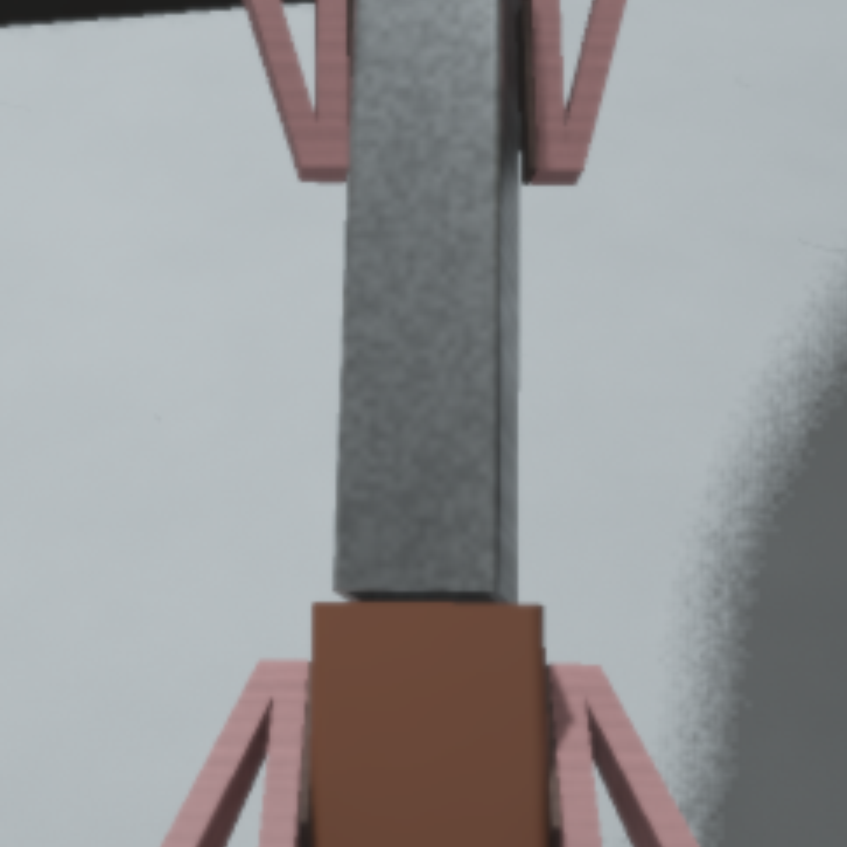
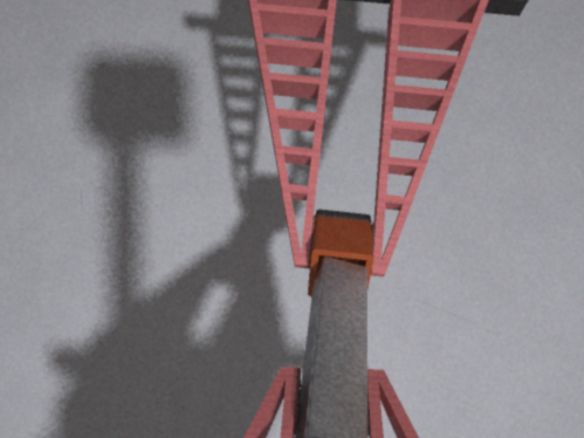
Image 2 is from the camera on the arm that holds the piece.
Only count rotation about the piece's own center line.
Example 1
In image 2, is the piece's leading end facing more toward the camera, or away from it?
away
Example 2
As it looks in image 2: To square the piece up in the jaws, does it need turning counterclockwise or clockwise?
counterclockwise
